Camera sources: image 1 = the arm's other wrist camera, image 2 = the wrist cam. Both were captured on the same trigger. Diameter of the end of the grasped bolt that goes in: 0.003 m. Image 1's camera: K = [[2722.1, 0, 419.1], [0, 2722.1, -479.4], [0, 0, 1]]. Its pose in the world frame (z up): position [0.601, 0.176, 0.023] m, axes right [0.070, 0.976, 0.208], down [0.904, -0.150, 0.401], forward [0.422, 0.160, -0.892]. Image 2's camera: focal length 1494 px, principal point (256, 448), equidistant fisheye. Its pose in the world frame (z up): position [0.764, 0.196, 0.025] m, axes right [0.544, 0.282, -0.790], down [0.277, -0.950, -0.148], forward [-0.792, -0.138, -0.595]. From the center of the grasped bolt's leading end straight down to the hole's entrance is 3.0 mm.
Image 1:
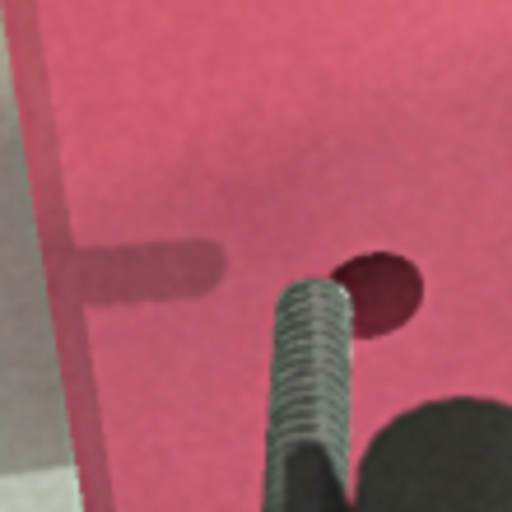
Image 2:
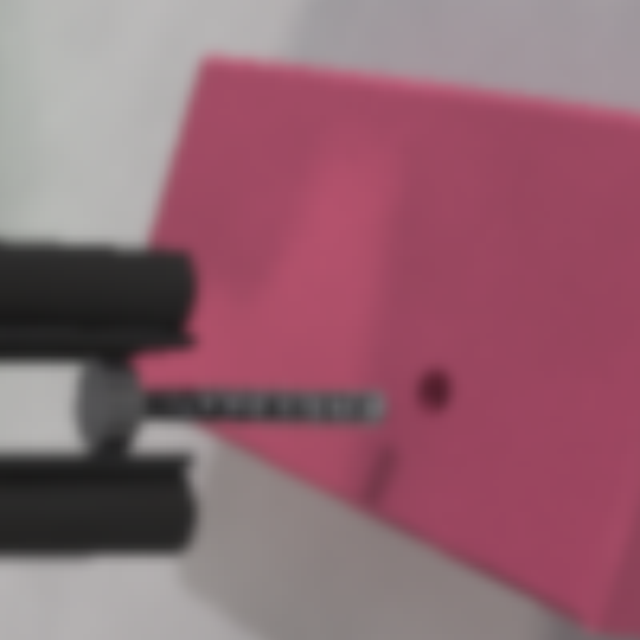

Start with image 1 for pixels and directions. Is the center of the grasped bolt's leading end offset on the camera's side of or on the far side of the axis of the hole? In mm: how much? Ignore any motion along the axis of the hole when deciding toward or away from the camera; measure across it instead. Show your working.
Image 1: tip at (313, 307), hole at (371, 295)
Image 2: tip at (378, 408), hole at (433, 392)
Let g be the gap along the axis, d the offset away from image 1's camera, and s the offset to the right in image 1
s ≈ -2.3 mm
In image 1 it looks -0.2 mm out along the axis: 0.66 g + 0.75 d + 0.01 s = -0.2
In image 2 it looks 4.1 mm out along the axis: 0.73 g - 0.68 d + 0.03 s = 4.1
Solving: g = 3.0 mm, d = -2.9 mm
=> camera's side, 2.9 mm
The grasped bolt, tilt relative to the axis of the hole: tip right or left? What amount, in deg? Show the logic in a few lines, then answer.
Tip at (313, 307)
10 mm back along its center line: (306, 480)
If it were straight, that would be at (363, 499)
The difference has a component of 49.9 px left
At about 29.49 px/mm, that's 49.9 / 29.49 = 1.7 mm
Its tail end leans asin(1.7 / 10) = 10° that way, so its tip points right
=> right, 10 degrees
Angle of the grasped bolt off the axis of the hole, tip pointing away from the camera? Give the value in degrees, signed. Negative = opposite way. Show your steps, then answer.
Tip at (313, 307)
10 mm back along its center line: (306, 480)
If it were straight, that would be at (363, 499)
The difference has a component of 30.0 px towards the camera
At about 21.95 px/mm, that's 30.0 / 21.95 = 1.4 mm
Its tail end leans asin(1.4 / 10) = 8° that way, so its tip points away from the camera
=> 8
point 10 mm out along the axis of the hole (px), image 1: (425, 478)
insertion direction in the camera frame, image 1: [-0.21, -0.40, 0.89]
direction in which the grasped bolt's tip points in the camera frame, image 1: [-0.01, -0.32, 0.95]
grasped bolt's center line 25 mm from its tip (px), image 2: (99, 404)
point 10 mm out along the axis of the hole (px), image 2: (343, 370)
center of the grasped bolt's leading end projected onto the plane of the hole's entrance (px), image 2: (405, 414)
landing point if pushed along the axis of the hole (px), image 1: (299, 256)
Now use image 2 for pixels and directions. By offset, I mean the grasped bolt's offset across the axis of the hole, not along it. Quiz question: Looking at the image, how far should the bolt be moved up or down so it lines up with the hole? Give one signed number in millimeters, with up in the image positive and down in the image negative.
+2.3 mm
